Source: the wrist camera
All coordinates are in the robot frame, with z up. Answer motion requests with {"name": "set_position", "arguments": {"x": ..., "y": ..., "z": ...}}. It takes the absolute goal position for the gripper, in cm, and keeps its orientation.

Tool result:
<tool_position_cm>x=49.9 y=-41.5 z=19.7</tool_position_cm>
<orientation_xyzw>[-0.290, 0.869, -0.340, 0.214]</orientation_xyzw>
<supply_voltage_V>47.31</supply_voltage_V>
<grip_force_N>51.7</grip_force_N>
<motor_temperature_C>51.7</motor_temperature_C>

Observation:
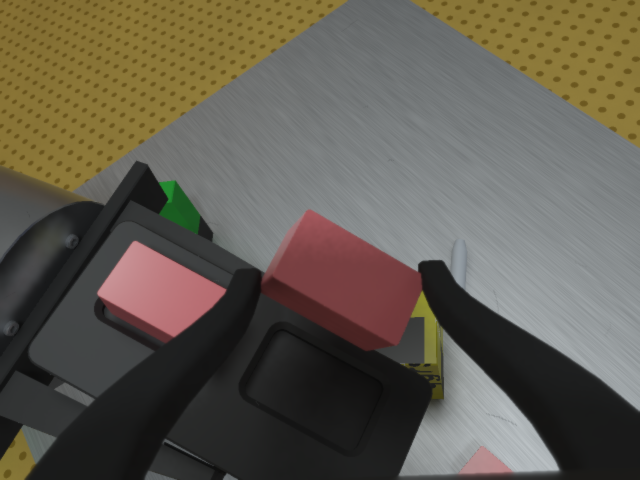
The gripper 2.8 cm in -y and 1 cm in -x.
{"name": "set_position", "arguments": {"x": 48.9, "y": -44.3, "z": 19.7}}
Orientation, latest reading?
[-0.290, 0.869, -0.340, 0.214]
